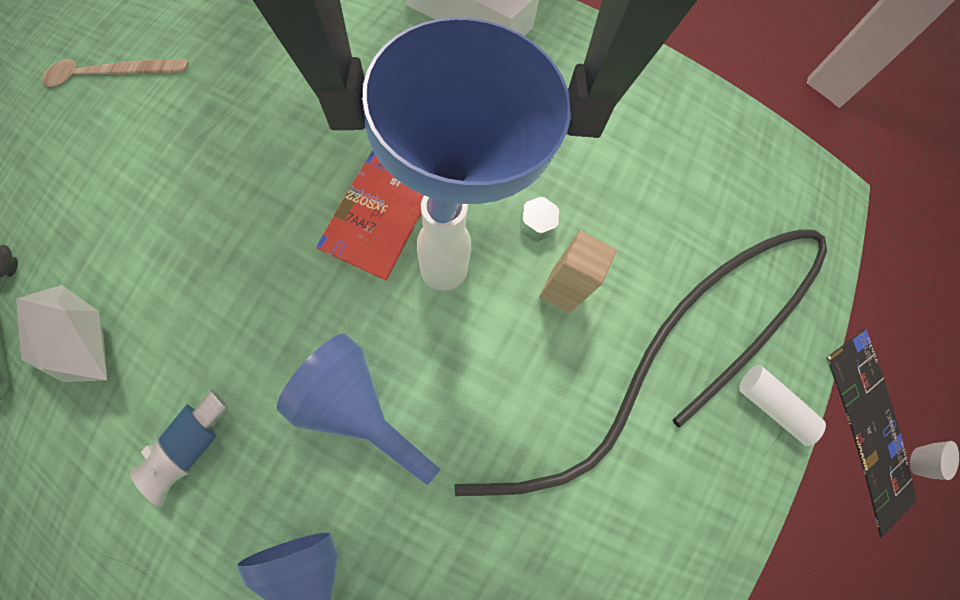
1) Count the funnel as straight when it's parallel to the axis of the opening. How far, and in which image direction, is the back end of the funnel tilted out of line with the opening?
5° to the right
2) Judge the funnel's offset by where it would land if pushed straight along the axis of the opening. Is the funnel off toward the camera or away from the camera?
toward the camera
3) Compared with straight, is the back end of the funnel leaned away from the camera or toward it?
Toward the camera
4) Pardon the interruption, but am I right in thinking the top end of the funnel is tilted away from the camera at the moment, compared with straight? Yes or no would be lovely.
No
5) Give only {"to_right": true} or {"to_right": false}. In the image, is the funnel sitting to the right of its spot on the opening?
{"to_right": false}
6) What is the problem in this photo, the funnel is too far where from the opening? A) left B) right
A
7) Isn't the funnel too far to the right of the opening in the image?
No
